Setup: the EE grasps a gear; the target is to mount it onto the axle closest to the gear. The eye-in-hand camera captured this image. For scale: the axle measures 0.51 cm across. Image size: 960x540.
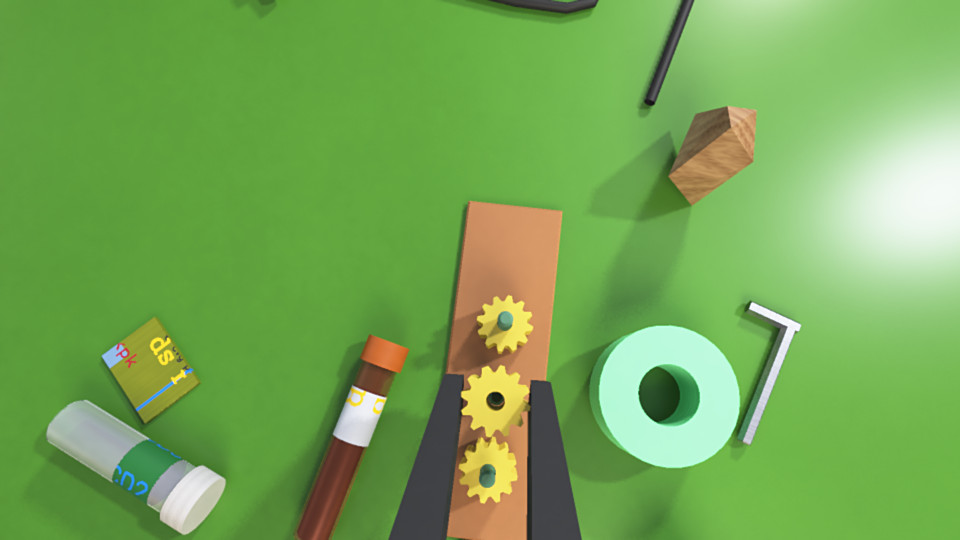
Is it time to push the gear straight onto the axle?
Yes. It's lined up and straight, so push it straight on.
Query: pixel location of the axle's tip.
[496, 397]
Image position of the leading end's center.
[496, 397]
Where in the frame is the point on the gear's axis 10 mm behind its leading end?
[495, 399]
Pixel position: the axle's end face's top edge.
[496, 391]
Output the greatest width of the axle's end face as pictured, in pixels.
11 px
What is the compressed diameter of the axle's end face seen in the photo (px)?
10 px
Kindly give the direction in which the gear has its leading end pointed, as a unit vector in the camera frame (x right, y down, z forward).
[0.05, 0.16, 0.99]
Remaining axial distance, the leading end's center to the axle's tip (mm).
Hard to tell from nearly end-on: roughly 0 to 13 mm. A side view would settle it.
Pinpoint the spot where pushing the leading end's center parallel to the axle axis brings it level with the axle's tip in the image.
[496, 396]
